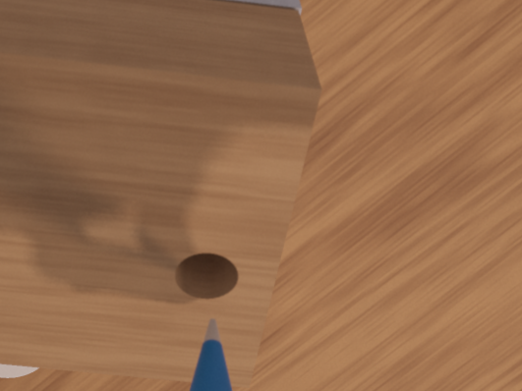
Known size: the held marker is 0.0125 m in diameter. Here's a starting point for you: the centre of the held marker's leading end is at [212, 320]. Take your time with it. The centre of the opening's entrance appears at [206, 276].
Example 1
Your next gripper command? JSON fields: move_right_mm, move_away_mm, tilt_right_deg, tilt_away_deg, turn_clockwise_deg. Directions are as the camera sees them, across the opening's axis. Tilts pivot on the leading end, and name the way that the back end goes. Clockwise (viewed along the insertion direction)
{"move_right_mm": -1.3, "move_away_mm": -3.8, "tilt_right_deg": 1, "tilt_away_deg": -1, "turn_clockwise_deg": 0}
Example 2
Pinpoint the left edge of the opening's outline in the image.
[174, 276]
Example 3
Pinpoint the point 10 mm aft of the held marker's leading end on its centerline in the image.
[211, 369]
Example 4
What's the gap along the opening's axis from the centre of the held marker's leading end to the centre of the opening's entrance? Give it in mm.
7.3 mm
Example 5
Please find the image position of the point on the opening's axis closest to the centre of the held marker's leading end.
[206, 306]
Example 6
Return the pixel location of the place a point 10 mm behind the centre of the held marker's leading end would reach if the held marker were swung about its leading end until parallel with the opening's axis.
[212, 368]
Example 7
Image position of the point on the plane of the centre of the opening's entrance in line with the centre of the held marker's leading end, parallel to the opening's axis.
[212, 289]
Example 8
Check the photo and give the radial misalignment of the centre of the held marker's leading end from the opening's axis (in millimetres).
4.0
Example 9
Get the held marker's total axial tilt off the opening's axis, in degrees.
2
